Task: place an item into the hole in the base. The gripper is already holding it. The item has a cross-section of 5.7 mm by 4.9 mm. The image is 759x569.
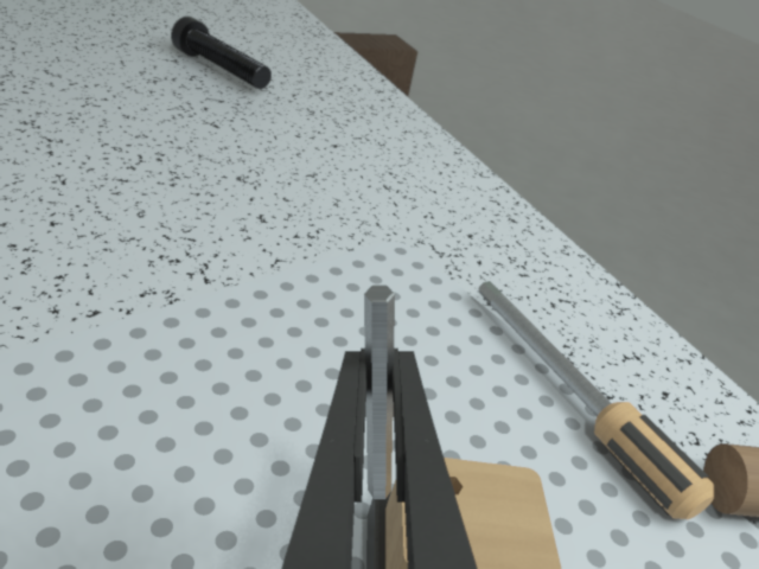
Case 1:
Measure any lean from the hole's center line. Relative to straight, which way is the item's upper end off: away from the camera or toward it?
Its upper end is off toward the camera.
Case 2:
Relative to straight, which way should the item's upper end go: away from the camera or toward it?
Its upper end should go away from the camera.
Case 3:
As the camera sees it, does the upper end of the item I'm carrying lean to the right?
No
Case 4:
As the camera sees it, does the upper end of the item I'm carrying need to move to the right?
Yes
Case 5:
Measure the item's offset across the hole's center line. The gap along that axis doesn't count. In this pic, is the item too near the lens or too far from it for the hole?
Too near
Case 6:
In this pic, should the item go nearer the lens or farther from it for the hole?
Farther
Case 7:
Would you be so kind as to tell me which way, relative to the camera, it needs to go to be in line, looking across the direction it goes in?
Away from the camera
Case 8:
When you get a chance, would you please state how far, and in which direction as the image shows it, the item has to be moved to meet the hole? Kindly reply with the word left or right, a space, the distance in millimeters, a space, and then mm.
right 16.0 mm
